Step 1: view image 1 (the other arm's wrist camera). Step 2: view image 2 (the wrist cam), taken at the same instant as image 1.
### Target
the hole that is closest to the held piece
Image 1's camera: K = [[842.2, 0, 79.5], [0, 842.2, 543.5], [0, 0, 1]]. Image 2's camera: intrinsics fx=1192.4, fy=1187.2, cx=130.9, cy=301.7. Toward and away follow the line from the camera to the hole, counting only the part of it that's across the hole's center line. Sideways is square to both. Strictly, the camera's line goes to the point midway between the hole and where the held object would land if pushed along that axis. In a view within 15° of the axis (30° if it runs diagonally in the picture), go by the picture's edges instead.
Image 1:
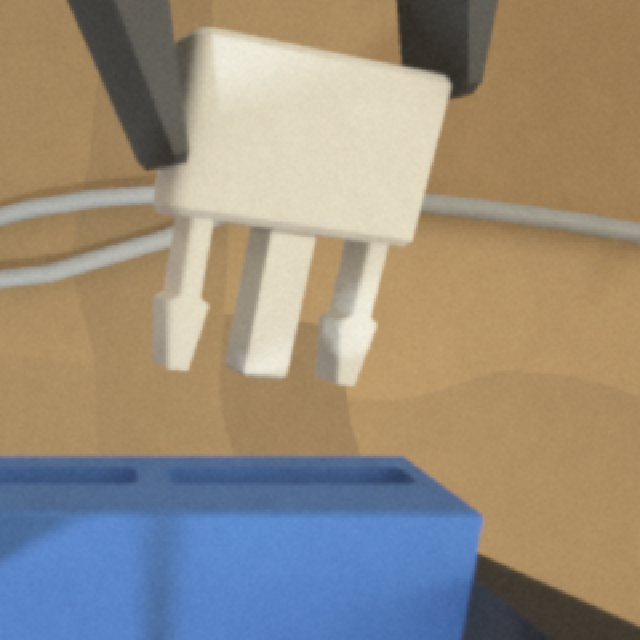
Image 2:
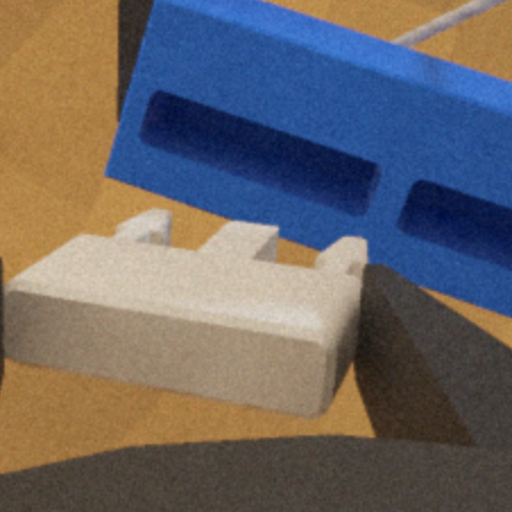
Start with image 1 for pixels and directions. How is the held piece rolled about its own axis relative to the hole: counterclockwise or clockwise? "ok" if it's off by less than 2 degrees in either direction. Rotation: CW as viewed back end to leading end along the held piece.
Counterclockwise
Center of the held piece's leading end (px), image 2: (253, 248)
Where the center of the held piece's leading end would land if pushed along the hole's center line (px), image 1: (248, 457)
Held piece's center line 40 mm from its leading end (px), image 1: (309, 94)
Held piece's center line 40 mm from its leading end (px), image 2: (169, 336)
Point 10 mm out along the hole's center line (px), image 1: (294, 411)
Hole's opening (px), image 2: (258, 153)
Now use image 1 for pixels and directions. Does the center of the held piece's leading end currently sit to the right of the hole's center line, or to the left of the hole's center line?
Left
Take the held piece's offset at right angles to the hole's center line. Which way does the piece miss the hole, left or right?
left
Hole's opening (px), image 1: (288, 475)
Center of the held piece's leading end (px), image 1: (254, 372)
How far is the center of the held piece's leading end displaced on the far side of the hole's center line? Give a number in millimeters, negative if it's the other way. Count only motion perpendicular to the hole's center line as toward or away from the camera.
8.9
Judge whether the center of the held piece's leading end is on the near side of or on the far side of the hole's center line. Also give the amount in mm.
Far side, 8.9 mm
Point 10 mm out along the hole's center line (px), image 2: (250, 168)
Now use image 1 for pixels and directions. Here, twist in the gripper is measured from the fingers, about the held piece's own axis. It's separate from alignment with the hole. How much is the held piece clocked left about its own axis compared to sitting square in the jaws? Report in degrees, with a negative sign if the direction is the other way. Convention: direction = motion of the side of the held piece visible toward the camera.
2.1
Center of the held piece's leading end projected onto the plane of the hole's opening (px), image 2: (264, 221)
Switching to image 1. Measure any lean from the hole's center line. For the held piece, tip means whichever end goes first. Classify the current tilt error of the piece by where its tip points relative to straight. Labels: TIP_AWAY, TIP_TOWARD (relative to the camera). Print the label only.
TIP_TOWARD
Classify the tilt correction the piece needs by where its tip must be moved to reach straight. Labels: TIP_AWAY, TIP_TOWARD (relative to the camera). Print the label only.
TIP_AWAY
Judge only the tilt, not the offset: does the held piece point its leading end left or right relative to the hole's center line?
Left
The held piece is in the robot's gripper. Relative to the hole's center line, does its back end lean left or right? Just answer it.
Right
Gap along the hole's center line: 14.0 mm
